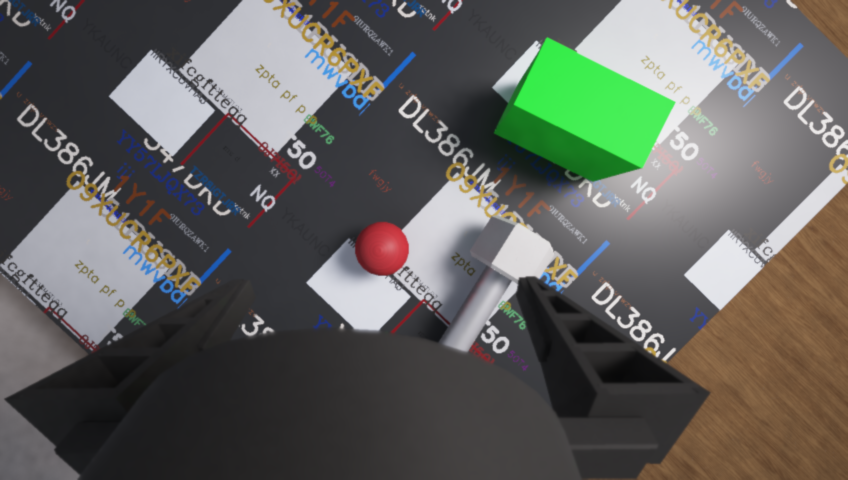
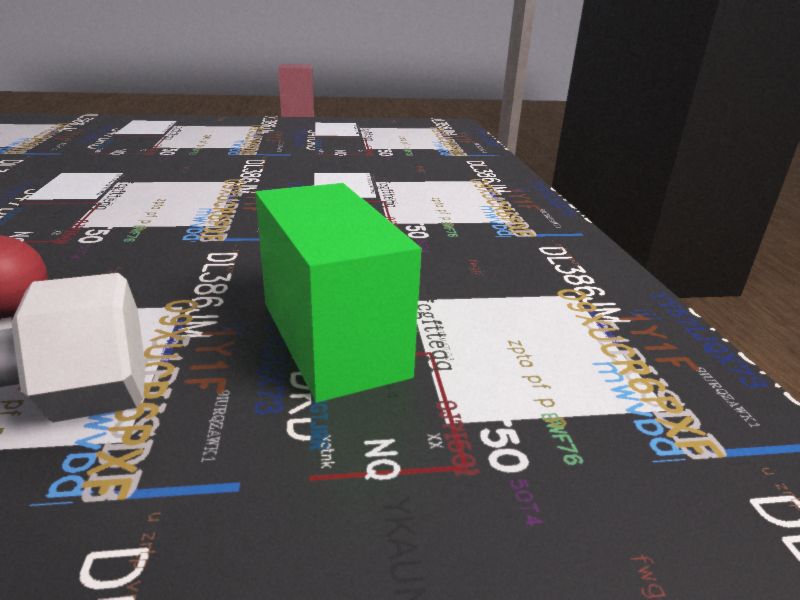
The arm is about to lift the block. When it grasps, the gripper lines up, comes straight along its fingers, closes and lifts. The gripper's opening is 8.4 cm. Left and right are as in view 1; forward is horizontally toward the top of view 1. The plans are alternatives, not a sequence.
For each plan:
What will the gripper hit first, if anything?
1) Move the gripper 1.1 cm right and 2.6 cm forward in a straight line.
Nothing
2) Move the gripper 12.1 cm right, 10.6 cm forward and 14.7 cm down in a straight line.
The block
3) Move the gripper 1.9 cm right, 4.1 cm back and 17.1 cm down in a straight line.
The dumbbell
